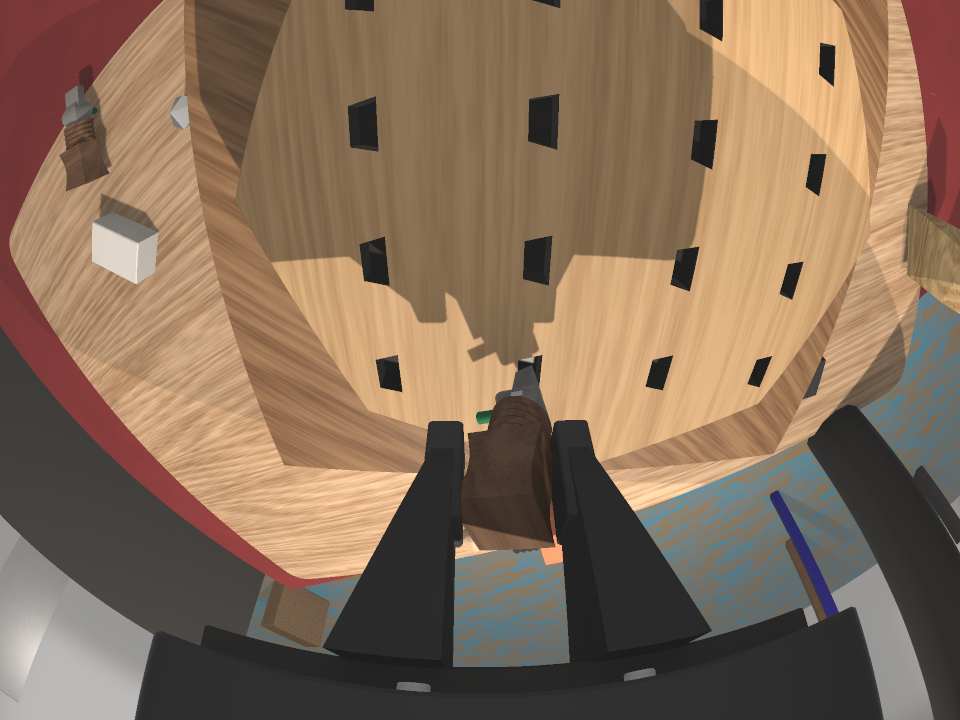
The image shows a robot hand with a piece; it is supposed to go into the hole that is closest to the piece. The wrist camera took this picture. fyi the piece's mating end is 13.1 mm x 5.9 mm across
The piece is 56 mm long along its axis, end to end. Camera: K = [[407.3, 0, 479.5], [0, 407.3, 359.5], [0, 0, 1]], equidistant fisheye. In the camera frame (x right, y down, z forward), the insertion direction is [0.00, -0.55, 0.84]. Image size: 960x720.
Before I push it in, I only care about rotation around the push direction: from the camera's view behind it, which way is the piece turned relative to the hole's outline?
Counterclockwise
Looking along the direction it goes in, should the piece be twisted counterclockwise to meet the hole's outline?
No.
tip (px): (528, 381)
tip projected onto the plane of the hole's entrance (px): (527, 373)
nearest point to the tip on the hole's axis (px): (530, 383)
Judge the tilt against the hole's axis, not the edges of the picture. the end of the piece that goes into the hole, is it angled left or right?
right
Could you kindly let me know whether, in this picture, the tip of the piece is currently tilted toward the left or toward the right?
The tip is tilted toward the right.
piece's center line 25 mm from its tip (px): (520, 433)
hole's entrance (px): (529, 374)
